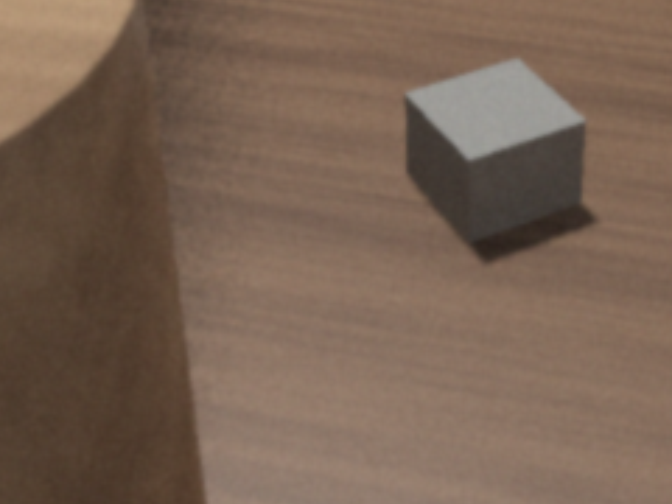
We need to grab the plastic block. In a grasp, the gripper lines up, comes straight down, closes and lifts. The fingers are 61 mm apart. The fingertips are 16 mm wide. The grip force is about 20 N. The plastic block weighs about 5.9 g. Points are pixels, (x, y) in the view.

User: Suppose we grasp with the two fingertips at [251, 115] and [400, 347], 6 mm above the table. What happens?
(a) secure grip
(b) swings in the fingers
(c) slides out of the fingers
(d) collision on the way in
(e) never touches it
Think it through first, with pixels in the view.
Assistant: Way in: clear.
Between the pads: nothing. They close 11 mm to the side of it.
Answer: e
